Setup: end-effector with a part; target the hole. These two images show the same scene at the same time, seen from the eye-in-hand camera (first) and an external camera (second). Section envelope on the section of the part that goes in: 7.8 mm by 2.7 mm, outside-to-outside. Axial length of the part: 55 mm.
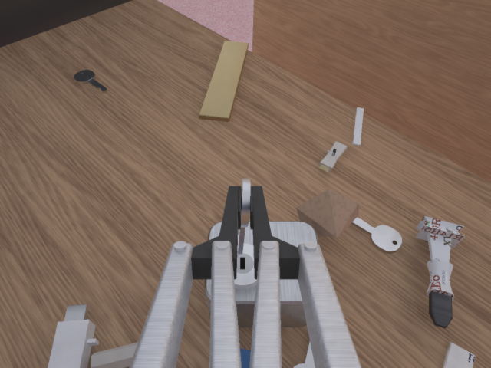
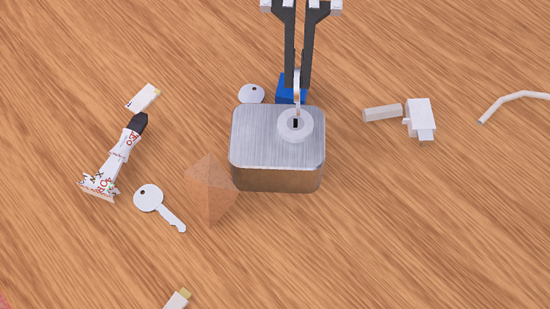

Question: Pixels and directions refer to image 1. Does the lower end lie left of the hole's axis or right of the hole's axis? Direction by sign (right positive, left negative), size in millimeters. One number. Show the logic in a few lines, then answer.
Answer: Lower end at (239, 251), hole at (242, 263)
Gap along the axis ≈ 14.3 mm
Pushed straight in, it lands at (239, 262)
Its miss has a component of 2.8 px left
Scale that way ≈ 1.61 px/mm
Offset = 2.8 / 1.61 = 1.7 mm
So: -1.7
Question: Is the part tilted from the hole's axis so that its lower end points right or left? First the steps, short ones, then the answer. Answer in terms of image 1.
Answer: Lower end at (239, 251)
50 mm back along its center line: (245, 193)
If it were straight, that would be at (240, 201)
The difference has a component of 5.5 px right
At about 2.06 px/mm, that's 5.5 / 2.06 = 2.7 mm
Its top leans asin(2.7 / 50) = 3° that way, so its lower end points left
So: Left
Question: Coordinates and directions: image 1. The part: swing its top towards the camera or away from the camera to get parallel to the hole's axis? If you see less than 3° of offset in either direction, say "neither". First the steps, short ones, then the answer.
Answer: Lower end at (239, 251)
50 mm back along its center line: (245, 193)
If it were straight, that would be at (240, 201)
The difference has a component of 8.2 px away from the camera
At about 1.64 px/mm, that's 8.2 / 1.64 = 5.0 mm
Its top leans asin(5.0 / 50) = 6° that way, so its lower end points towards the camera
So: Towards
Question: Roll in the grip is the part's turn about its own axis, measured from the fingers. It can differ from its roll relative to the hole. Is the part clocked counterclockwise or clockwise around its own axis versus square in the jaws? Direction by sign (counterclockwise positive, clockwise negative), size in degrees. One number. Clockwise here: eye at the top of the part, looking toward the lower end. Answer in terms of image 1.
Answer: 0
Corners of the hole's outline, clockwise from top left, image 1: (240, 257), (245, 257), (245, 269), (240, 269)
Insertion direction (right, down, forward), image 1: [-0.02, 0.63, 0.78]
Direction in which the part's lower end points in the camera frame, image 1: [-0.07, 0.70, 0.71]
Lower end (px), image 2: (298, 114)
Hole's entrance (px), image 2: (295, 123)
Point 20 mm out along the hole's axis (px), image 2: (296, 109)
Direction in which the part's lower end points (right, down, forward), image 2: [0.06, 0.38, 0.92]
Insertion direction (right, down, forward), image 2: [0.00, 0.47, 0.89]
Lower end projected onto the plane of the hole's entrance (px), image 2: (297, 123)
